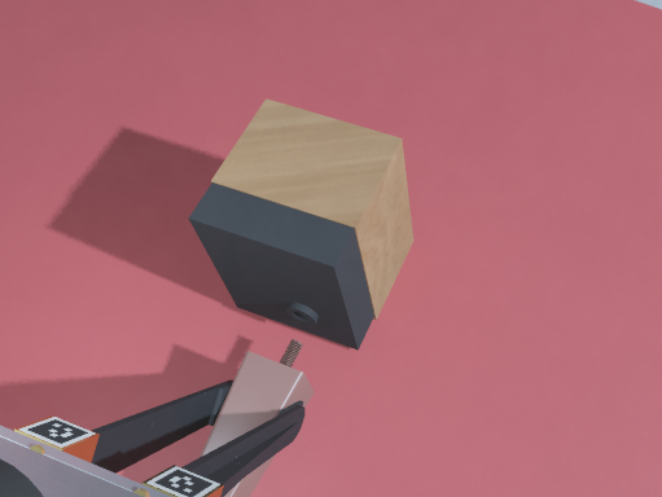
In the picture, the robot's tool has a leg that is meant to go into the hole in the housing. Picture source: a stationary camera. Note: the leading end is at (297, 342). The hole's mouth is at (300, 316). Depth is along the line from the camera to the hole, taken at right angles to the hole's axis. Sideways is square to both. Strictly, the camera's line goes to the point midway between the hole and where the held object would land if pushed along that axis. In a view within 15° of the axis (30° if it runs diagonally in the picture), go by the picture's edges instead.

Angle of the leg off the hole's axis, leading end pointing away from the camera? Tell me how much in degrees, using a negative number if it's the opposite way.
-2.1

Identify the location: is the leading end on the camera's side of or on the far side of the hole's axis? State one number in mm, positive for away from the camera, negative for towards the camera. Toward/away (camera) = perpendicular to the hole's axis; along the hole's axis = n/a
2.3
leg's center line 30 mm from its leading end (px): (263, 406)
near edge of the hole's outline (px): (301, 314)
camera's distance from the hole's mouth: 36.1 cm
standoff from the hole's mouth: 10.1 mm
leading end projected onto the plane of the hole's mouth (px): (307, 322)
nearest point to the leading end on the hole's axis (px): (290, 337)
